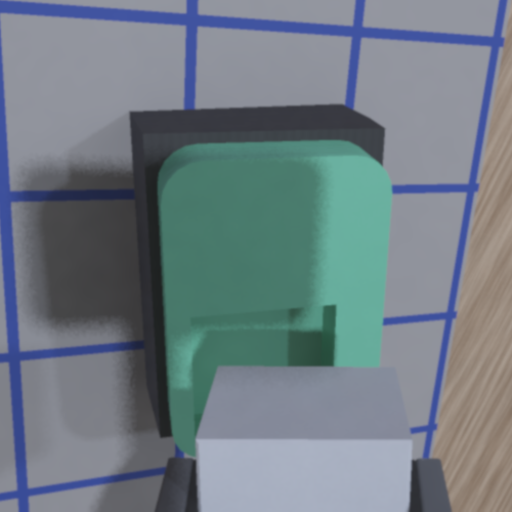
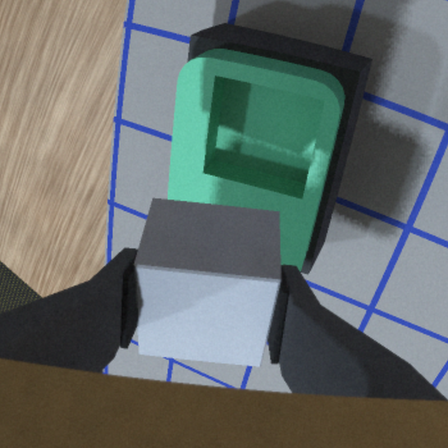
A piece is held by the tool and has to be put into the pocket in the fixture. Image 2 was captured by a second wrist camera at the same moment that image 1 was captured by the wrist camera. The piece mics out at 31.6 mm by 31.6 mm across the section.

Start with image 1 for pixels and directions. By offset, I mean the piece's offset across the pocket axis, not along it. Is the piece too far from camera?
No

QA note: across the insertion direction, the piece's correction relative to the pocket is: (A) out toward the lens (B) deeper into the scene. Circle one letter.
B

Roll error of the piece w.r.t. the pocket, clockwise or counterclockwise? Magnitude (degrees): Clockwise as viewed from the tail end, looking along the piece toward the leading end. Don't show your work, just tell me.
Counterclockwise, 1°

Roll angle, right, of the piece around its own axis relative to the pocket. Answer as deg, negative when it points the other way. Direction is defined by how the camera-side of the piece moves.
-1

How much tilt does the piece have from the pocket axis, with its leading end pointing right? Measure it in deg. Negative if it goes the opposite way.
12

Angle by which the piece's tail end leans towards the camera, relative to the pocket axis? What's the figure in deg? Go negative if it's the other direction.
10
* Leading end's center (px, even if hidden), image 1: [306, 443]
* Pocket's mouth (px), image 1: [265, 374]
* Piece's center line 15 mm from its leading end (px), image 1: [304, 493]
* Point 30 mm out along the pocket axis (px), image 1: [290, 449]
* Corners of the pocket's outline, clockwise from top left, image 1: [190, 317], [336, 304], [331, 424], [195, 443]
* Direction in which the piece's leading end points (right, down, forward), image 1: [-0.01, -0.26, 0.96]
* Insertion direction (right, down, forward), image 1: [-0.26, -0.36, 0.90]
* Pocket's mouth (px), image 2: [260, 138]
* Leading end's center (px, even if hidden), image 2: [211, 250]
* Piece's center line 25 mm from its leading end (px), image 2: [203, 321]
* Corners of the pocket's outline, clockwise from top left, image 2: [214, 75], [324, 100], [302, 199], [202, 173]
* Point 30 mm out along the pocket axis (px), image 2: [233, 175]
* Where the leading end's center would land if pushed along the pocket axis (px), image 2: [256, 177]
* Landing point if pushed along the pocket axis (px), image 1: [260, 323]
